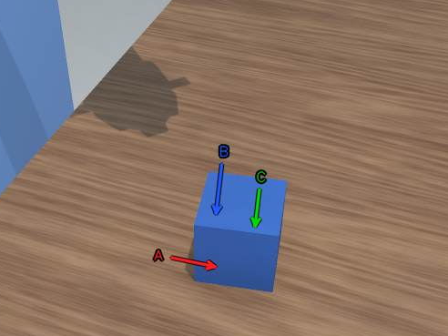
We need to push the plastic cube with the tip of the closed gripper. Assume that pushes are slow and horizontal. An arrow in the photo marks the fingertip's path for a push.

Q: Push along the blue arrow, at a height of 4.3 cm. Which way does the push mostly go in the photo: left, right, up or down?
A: down

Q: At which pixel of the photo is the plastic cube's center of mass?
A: (240, 231)

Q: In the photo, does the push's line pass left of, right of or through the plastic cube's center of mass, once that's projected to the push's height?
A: Left of it

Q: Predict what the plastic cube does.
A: It slides, and turns counterclockwise by about 40° (seen from above).
